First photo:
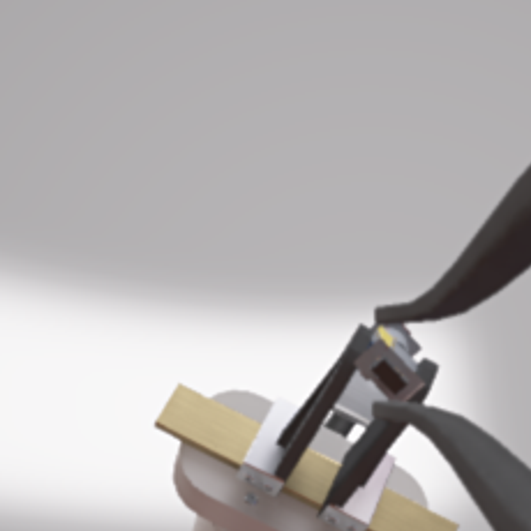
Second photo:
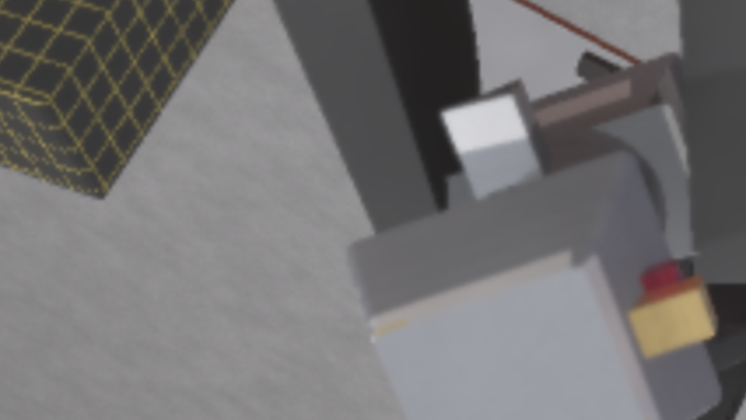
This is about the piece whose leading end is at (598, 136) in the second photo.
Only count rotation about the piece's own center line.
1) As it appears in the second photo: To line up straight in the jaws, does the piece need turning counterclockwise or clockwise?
Clockwise
